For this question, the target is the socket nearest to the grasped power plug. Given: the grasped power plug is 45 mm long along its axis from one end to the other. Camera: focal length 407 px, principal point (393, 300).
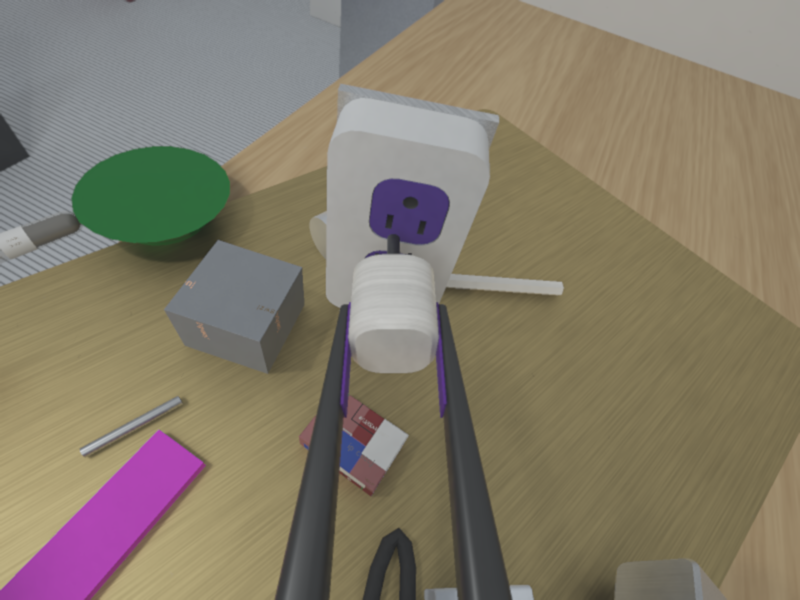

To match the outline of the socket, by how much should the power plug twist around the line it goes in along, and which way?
Clockwise, 8°.
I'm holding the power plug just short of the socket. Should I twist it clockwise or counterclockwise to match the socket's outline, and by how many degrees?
Clockwise, 8 degrees.
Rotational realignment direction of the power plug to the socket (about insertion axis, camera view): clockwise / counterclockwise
clockwise
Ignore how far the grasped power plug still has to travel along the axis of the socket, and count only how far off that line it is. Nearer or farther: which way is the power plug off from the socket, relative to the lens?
Farther
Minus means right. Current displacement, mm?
3.5 mm
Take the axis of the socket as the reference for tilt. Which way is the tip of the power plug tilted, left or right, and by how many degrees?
Left, 6 degrees
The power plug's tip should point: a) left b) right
b
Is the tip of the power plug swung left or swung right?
It's swung left.
